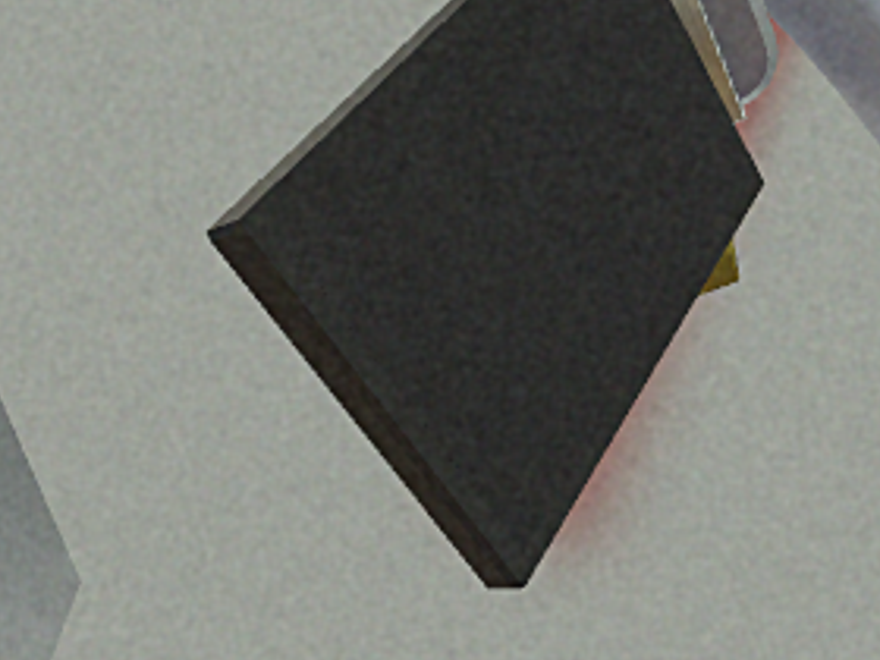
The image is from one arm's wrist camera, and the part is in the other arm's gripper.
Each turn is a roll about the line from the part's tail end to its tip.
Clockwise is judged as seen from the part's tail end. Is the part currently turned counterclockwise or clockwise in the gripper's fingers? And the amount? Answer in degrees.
Clockwise, 6°

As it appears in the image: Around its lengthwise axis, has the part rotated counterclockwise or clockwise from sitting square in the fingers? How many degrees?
Counterclockwise, 6°

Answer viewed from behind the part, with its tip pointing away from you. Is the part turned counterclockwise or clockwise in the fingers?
Clockwise

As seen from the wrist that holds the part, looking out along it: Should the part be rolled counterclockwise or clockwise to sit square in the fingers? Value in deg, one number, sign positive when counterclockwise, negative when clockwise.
6
